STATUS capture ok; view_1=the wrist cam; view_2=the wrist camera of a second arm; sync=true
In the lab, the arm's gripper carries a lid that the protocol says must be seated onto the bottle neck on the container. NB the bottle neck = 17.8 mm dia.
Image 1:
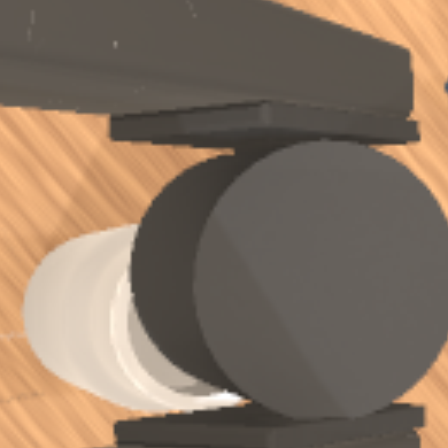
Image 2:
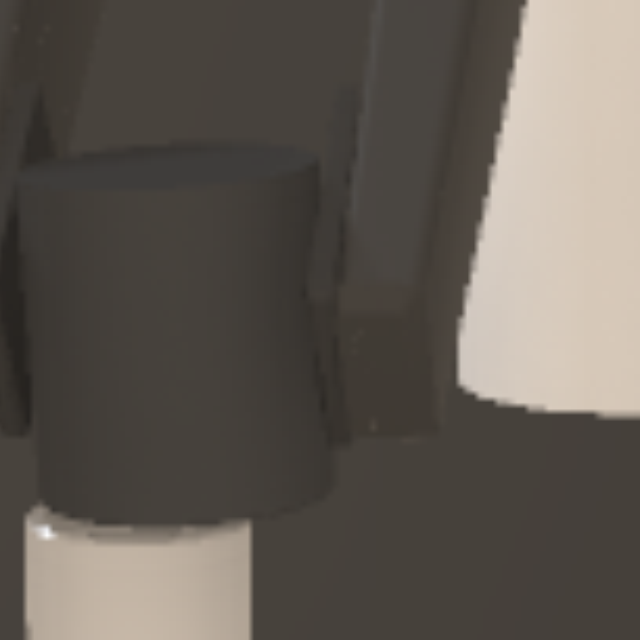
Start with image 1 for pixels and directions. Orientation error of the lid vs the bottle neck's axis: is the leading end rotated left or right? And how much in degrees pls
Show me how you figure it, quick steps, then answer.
Leading end at (247, 270)
20 mm back along its center line: (312, 278)
If it were straight, that would be at (303, 268)
The difference has a component of 8.7 px right
At about 11.44 px/mm, that's 8.7 / 11.44 = 0.8 mm
Its rear end leans asin(0.8 / 20) = 2° that way, so its leading end points left
Answer: 2° left
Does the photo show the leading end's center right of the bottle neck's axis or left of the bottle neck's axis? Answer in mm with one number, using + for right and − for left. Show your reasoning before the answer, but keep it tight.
Leading end at (247, 270), bottle neck at (202, 321)
Gap along the axis ≈ 2.9 mm
Pushed straight on, it lands at (240, 271)
Its miss has a component of 37.8 px right
Scale that way ≈ 10.07 px/mm
Offset = 37.8 / 10.07 = 3.8 mm
Answer: 3.8
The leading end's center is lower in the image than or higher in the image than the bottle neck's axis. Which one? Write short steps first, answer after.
Leading end at (247, 270), bottle neck at (202, 321)
Gap along the axis ≈ 2.9 mm
Pushed straight on, it lands at (240, 271)
Its miss has a component of 50.0 px up in the image
Scale that way ≈ 10.25 px/mm
Offset = 50.0 / 10.25 = 4.9 mm
Answer: higher
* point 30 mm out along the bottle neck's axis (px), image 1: (282, 329)
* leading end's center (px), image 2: (188, 491)
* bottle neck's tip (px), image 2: (137, 514)
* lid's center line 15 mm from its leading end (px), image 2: (175, 297)
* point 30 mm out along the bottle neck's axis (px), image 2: (130, 129)
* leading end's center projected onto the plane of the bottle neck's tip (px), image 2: (188, 527)
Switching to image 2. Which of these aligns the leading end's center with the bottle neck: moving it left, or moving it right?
left
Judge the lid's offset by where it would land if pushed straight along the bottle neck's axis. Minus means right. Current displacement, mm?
-4.0 mm
